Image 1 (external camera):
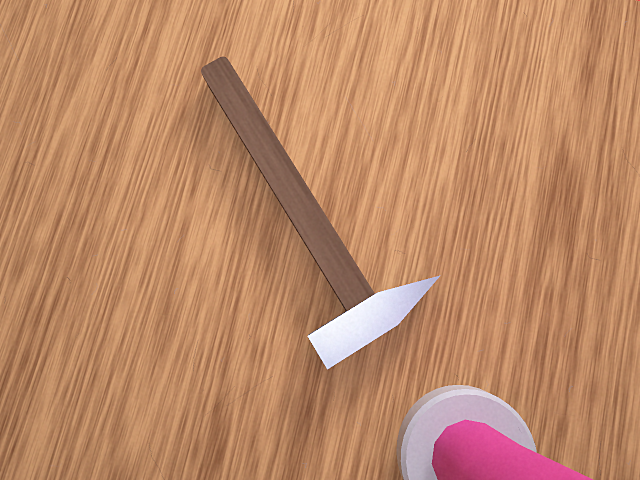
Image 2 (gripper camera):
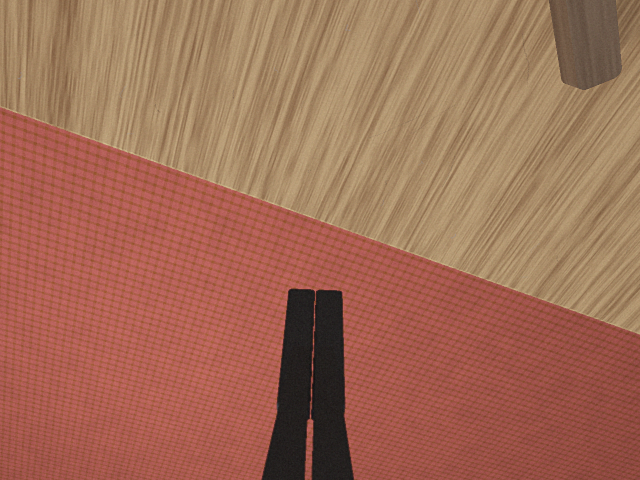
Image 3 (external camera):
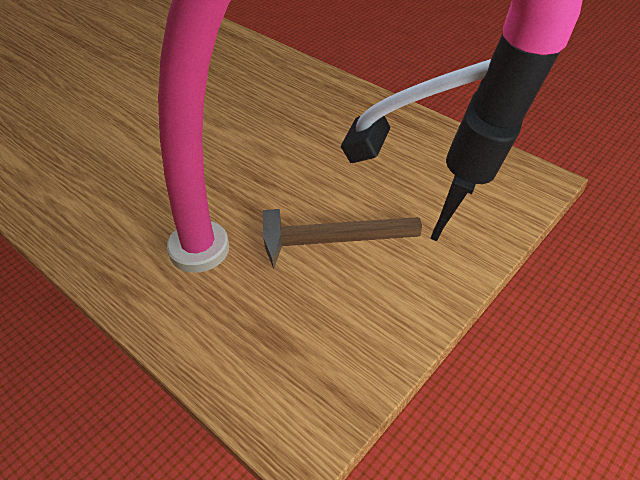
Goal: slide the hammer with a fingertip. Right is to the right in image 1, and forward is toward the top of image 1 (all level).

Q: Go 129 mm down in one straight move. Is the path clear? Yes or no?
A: Yes
